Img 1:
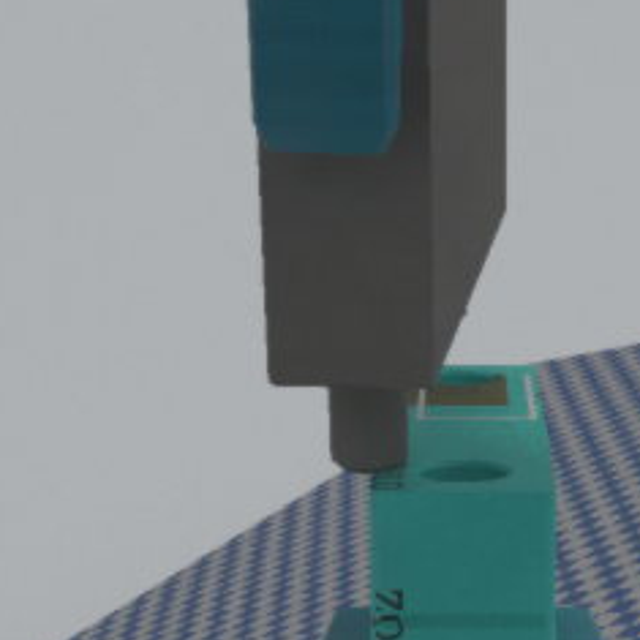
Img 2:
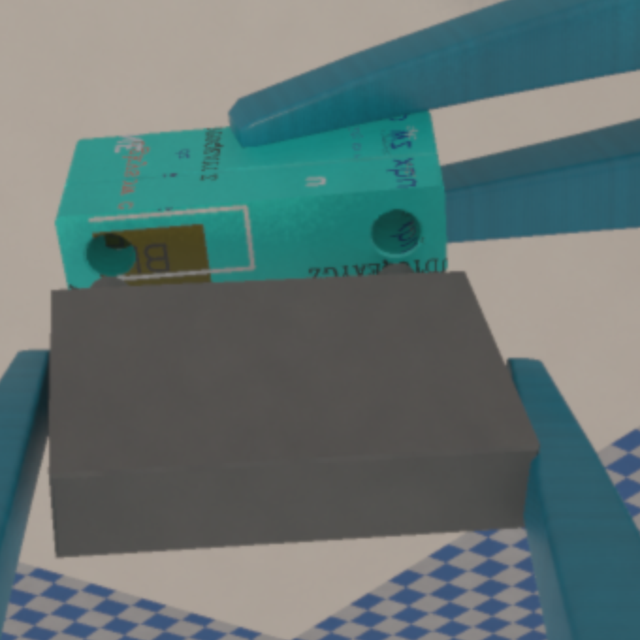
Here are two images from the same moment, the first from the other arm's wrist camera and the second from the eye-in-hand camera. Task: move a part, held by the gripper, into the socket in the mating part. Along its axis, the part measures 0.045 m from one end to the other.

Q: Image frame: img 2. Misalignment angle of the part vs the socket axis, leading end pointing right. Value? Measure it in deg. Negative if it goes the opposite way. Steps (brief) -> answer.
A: Leading end at (253, 286)
30 mm back along its center line: (281, 420)
If it were straight, that would be at (247, 422)
The difference has a component of 33.2 px right
At about 8.85 px/mm, that's 33.2 / 8.85 = 3.8 mm
Its tail end leans asin(3.8 / 30) = 7° that way, so its leading end points left
Answer: -7

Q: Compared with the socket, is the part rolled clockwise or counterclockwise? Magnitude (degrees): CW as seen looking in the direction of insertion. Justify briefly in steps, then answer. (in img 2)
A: Across its leading end, its midline runs from (88, 293) to (415, 278)
Matched to the socket, that would run from (90, 309) to (415, 262)
So it's rolled about 6° clockwise
Answer: clockwise, 6°

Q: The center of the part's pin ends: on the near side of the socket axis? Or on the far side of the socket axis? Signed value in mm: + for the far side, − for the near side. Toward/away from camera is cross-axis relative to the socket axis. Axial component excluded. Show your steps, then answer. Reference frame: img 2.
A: Img 2: leading end at (253, 286), socket at (252, 245)
Img 1: leading end at (405, 384), socket at (462, 419)
Let g be the gap along the axis, d the offset away from img 2's camera, and s the offset to the right in img 2
s ≈ 0.4 mm
In img 2 it looks 5.3 mm out along the axis: 0.49 g + 0.87 d = 5.3
In img 1 it looks 2.7 mm out along the axis: 0.98 g + 0.03 d - 0.19 s = 2.7
Solving: g = 2.7 mm, d = 4.6 mm
Answer: 4.6
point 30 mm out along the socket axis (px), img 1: (462, 27)
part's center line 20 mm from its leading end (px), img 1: (400, 129)
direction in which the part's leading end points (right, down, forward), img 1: [0.01, 0.93, 0.38]
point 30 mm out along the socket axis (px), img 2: (246, 375)
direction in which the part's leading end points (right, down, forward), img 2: [-0.12, -0.55, 0.83]
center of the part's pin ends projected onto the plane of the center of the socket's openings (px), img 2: (254, 275)
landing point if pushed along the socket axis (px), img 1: (405, 418)

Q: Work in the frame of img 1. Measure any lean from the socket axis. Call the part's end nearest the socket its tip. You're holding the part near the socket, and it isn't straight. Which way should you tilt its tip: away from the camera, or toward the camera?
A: toward
